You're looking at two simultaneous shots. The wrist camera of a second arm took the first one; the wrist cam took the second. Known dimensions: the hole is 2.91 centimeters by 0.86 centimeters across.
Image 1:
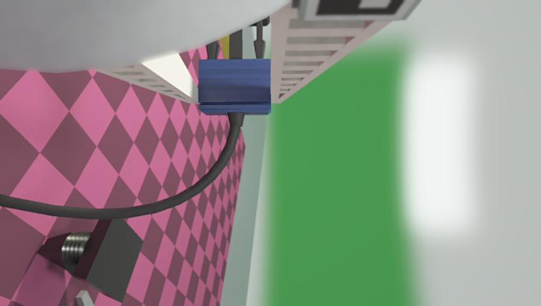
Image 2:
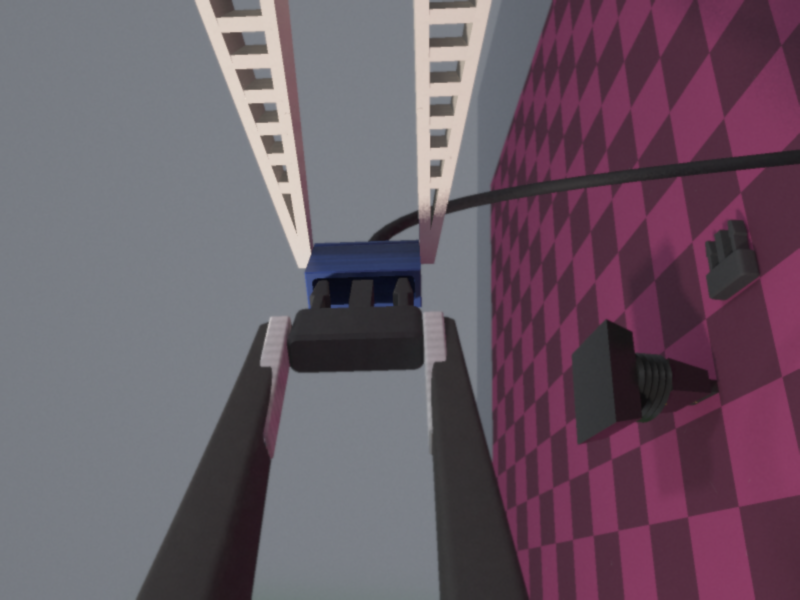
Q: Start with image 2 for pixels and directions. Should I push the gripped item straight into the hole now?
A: Yes. It's lined up and straight, so slide it straight in.

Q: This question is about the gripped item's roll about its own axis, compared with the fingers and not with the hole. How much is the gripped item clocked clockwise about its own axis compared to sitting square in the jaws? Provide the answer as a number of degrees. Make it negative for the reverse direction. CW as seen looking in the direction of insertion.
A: 0

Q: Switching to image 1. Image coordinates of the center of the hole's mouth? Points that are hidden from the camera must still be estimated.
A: (235,62)

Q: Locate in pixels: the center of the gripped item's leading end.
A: (235,61)

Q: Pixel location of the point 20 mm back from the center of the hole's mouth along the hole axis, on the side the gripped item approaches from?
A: (235,21)

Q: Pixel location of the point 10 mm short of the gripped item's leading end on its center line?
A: (235,40)

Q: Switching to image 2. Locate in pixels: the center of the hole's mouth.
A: (363,290)

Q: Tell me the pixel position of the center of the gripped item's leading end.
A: (363,291)

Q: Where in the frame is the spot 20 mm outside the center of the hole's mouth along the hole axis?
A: (359,325)

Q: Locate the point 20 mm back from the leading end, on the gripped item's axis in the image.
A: (359,326)

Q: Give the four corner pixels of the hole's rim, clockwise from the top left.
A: (311,278), (414,275), (415,302), (314,305)

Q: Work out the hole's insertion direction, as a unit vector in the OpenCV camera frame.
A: [0.00, -0.45, 0.89]

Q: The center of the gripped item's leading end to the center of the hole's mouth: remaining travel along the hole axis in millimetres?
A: 1 mm

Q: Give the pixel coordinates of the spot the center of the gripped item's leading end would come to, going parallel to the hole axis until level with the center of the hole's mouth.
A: (363,290)

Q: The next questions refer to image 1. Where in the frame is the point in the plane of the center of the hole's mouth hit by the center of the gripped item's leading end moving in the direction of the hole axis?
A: (235,62)
